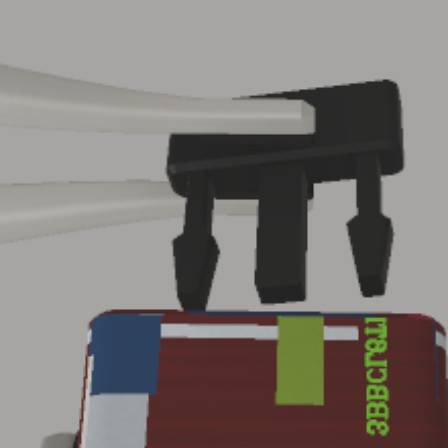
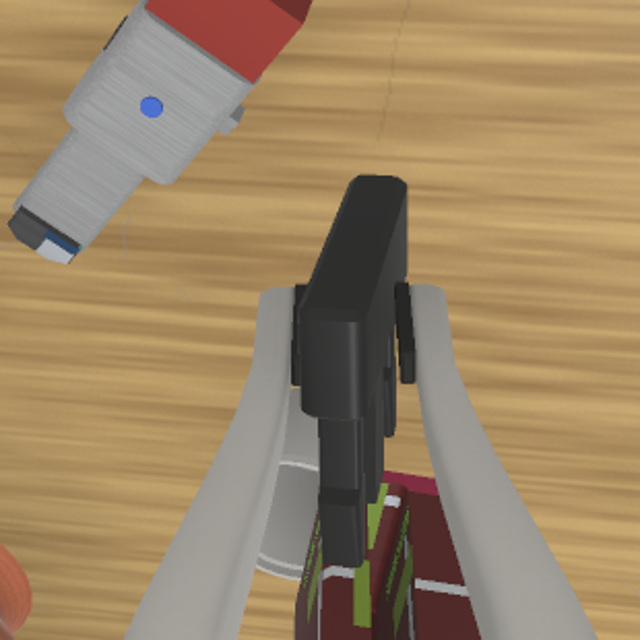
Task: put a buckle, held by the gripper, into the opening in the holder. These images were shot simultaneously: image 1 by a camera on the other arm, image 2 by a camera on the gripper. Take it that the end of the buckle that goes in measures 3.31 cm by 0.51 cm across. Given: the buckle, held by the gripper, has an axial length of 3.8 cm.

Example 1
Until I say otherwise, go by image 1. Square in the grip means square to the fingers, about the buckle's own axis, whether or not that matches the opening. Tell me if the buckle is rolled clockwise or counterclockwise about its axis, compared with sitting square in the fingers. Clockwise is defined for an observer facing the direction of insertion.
clockwise

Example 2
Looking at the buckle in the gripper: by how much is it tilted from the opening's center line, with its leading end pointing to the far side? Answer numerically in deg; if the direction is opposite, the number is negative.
-12

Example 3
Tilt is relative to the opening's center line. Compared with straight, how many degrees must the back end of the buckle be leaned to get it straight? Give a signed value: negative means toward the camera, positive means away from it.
-12°

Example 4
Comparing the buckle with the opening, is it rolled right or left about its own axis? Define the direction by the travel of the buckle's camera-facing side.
left

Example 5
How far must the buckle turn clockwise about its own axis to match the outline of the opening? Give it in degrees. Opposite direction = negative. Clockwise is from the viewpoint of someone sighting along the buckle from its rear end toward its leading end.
-11

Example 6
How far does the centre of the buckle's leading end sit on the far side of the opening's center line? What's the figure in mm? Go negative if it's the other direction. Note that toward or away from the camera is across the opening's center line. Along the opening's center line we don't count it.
6.6

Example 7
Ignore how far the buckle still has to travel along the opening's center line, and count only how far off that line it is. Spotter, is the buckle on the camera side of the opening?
No

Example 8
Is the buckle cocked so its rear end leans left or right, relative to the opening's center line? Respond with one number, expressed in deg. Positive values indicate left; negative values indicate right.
0
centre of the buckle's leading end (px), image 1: [280, 294]
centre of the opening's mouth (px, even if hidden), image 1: [282, 354]
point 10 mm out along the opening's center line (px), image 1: [283, 287]
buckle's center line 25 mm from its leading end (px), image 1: [284, 165]
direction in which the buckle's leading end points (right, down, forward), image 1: [-0.03, 0.75, -0.65]
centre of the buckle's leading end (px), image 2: [361, 488]
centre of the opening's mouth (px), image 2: [391, 562]
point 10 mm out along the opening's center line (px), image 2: [406, 504]
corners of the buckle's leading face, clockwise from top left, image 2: [361, 420], [396, 423], [361, 568], [321, 563]
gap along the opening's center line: 11.8 mm
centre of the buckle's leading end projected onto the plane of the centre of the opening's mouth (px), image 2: [344, 558]
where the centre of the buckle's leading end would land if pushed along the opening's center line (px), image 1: [278, 371]

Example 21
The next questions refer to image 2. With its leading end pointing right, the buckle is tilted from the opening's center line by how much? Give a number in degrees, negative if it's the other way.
12

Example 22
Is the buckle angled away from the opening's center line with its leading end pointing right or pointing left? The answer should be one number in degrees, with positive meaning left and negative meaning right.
-12
